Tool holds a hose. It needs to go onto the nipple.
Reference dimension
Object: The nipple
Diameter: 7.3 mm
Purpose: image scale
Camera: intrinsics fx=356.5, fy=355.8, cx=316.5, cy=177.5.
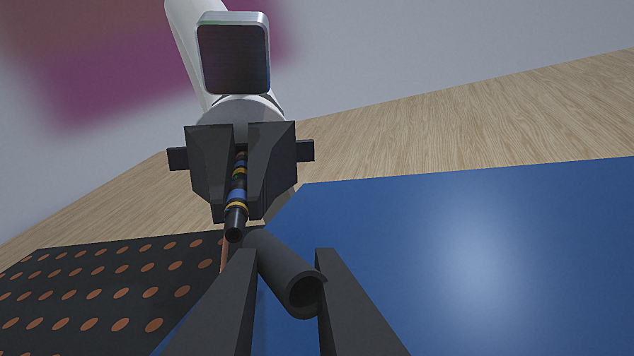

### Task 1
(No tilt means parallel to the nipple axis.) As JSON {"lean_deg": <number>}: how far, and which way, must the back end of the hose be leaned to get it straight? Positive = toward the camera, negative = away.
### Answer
{"lean_deg": -12.8}
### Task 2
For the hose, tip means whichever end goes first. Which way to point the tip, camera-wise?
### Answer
Toward the camera.
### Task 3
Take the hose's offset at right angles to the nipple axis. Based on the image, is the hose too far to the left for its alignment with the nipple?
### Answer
No
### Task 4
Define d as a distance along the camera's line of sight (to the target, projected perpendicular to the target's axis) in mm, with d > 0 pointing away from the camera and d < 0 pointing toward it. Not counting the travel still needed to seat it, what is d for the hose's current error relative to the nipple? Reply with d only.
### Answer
-1.9
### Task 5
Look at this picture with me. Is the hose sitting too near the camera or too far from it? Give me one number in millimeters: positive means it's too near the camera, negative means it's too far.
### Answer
+1.9 mm
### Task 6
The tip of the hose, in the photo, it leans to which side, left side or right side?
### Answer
left
